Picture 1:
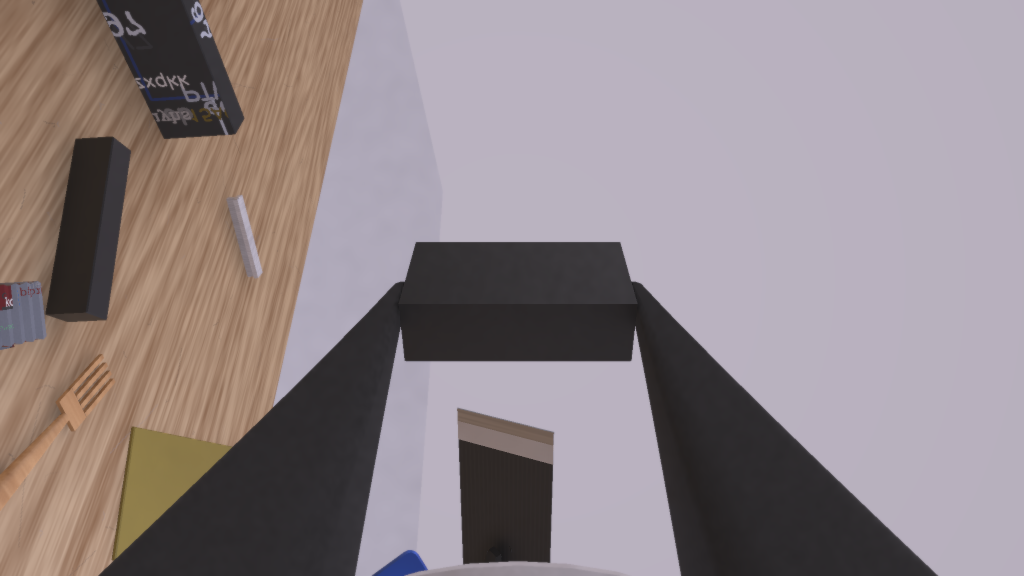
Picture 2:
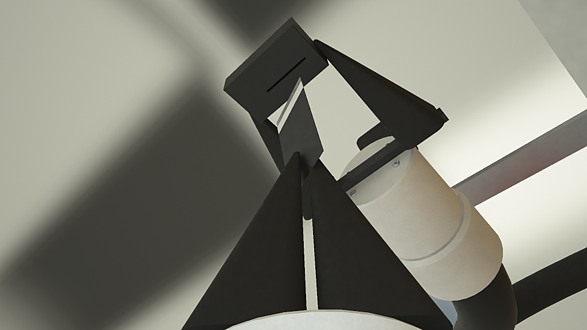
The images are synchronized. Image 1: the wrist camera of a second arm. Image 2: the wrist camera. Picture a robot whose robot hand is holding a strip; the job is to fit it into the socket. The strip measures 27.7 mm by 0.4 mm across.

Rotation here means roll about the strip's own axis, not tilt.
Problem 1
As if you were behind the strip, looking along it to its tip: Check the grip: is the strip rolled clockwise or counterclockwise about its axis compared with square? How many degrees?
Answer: 29° clockwise
